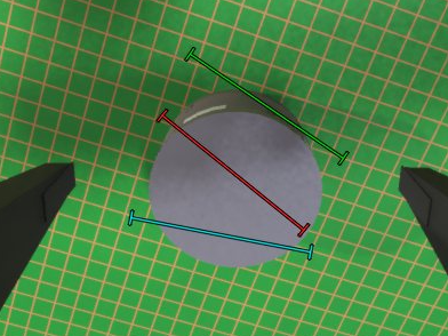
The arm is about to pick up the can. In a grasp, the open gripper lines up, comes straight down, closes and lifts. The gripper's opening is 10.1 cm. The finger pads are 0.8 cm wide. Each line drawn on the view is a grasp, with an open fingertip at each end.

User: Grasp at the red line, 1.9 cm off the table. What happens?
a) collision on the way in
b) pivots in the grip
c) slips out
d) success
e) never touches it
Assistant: d
